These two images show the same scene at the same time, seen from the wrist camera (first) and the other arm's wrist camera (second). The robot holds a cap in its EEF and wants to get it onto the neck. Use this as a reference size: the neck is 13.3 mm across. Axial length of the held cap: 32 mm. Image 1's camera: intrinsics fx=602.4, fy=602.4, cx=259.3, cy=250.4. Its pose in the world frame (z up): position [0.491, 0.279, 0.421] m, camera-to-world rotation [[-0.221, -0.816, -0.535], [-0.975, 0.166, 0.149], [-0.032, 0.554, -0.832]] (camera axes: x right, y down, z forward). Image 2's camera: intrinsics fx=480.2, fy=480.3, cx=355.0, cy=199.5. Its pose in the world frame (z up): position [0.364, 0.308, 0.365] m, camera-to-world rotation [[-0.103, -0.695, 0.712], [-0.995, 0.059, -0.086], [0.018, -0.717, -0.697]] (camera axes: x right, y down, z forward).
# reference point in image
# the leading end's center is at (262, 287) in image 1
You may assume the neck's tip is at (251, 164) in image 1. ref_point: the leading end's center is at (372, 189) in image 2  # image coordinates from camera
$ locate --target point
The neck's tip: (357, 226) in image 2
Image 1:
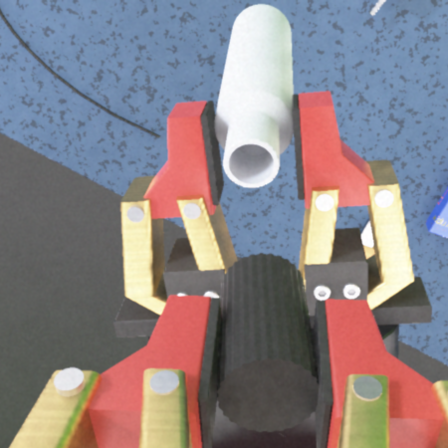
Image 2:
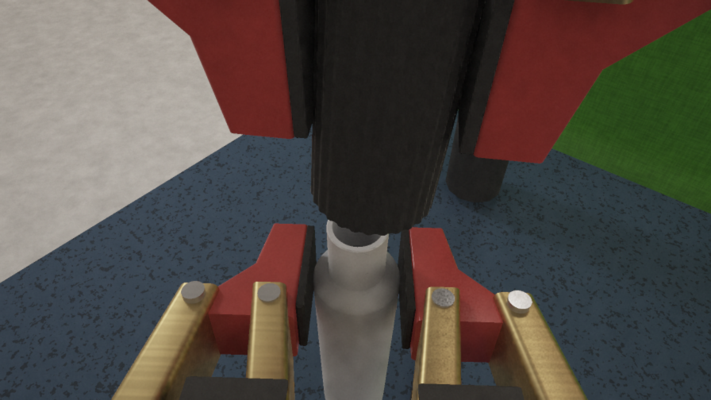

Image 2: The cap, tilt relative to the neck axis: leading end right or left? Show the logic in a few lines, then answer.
Leading end at (372, 189)
20 mm back along its center line: (389, 66)
If it were straight, that would be at (378, 72)
The difference has a component of 11.4 px right
At about 8.52 px/mm, that's 11.4 / 8.52 = 1.3 mm
Its back end leans asin(1.3 / 20) = 4° that way, so its leading end points left
So: left
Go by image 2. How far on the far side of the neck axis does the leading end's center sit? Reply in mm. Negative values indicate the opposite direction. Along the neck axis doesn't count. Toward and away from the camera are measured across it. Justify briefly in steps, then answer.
Image 2: leading end at (372, 189), neck at (357, 226)
Image 1: leading end at (262, 287), neck at (251, 164)
Let g be the gap along the axis, d the offset away from image 2's camera, and s the offset to the right in image 2
s ≈ 2.2 mm
In image 2 it looks 5.4 mm out along the axis: 0.62 g + 0.78 d - 0.01 s = 5.4
In image 1 it looks 26.1 mm out along the axis: 0.5 g - 0.86 d - 0.14 s = 26.1
Solving: g = 27.4 mm, d = -14.8 mm
So: -14.8
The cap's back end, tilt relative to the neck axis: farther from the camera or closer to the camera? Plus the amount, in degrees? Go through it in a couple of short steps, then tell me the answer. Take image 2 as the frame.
If it were straight, the cap would be seen about 43° from end-on
It's seen about 47° from end-on
Its back end leans 47 - 43 = 4° farther from the camera, so its leading end points closer to the camera
So: 4° farther
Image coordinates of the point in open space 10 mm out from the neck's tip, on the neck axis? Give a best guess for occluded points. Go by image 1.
(249, 186)
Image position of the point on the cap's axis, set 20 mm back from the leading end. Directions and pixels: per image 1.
(266, 351)
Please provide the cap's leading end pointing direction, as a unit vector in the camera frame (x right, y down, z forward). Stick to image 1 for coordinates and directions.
[-0.03, -0.55, 0.84]
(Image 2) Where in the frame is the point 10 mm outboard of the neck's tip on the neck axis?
(358, 194)
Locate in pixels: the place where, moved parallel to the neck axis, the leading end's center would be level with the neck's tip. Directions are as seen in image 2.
(366, 288)
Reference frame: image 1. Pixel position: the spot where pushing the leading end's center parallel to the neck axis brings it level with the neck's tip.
(265, 215)
